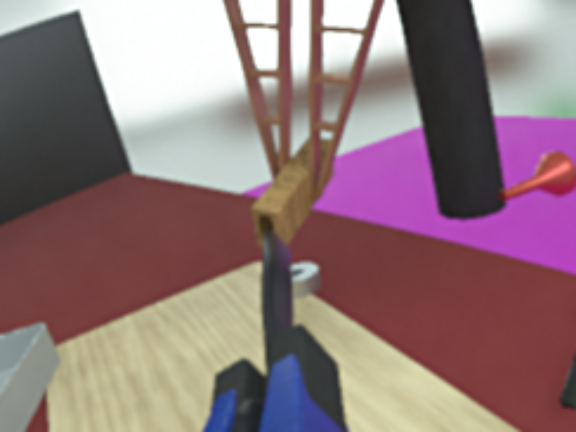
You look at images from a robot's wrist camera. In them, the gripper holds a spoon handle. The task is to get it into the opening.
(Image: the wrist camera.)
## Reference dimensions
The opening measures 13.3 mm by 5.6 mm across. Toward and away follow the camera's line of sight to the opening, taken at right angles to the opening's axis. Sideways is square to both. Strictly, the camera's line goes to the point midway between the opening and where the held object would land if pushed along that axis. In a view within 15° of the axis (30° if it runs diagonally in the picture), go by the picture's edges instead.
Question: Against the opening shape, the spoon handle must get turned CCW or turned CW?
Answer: CW
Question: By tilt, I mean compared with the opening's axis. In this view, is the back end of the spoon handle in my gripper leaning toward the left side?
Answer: No
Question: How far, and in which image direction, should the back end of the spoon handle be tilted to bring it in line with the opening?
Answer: 14° to the left
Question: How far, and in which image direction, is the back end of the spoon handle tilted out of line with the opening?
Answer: 14° to the right
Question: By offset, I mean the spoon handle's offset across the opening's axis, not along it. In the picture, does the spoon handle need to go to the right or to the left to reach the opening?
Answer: It needs to go to the left.
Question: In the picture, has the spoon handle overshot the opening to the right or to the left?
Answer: It has overshot to the right.
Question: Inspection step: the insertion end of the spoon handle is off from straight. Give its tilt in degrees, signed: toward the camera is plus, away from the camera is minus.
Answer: -26°
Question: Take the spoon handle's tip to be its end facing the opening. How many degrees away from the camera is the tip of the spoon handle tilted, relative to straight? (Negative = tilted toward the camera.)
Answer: 26°
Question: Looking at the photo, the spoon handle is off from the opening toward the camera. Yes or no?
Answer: Yes
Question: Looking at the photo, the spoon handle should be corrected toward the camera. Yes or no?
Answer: No
